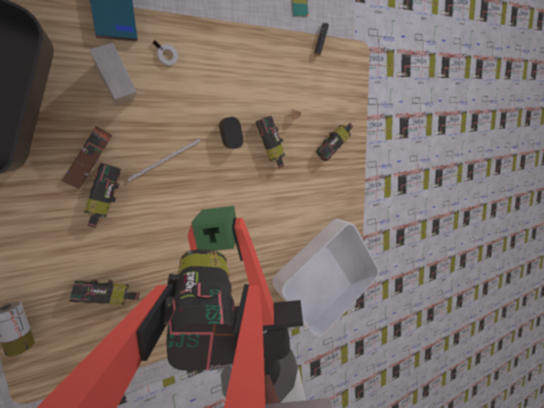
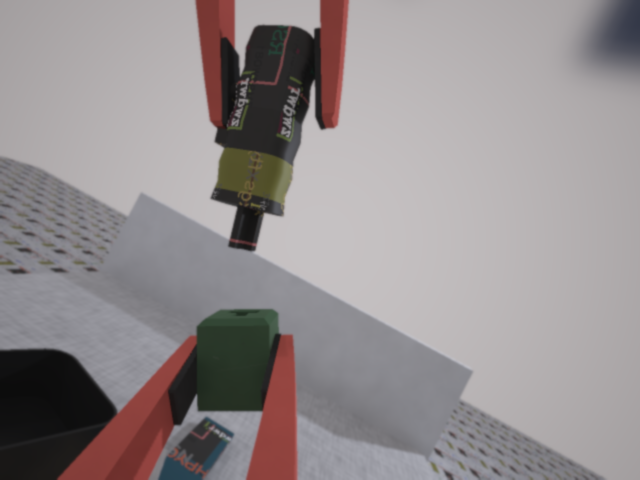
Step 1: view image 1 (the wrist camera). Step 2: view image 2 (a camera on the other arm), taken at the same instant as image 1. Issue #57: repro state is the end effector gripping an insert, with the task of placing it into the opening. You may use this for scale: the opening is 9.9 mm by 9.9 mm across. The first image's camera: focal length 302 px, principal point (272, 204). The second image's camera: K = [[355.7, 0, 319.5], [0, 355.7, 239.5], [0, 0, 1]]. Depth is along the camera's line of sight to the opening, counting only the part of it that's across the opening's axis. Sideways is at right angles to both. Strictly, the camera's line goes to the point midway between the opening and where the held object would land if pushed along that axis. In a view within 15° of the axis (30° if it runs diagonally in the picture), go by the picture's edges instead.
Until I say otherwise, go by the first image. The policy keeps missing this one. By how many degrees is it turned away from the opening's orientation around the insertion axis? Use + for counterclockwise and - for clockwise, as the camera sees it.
-17°
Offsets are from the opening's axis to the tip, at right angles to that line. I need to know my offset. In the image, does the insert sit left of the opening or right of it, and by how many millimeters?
Right of it, 1.7 mm
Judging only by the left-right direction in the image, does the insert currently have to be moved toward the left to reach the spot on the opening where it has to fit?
Yes
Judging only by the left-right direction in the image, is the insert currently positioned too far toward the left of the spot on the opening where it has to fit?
No
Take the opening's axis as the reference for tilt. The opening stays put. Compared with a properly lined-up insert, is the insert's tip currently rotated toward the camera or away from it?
The tip is rotated 9° away from the camera.
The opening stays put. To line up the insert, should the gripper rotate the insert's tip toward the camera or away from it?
Rotate the tip 9° toward the camera.
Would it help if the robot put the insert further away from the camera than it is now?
No
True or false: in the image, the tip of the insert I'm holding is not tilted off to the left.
False
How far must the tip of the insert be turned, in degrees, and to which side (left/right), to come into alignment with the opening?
11 degrees, right
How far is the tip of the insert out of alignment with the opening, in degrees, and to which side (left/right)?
11 degrees, left
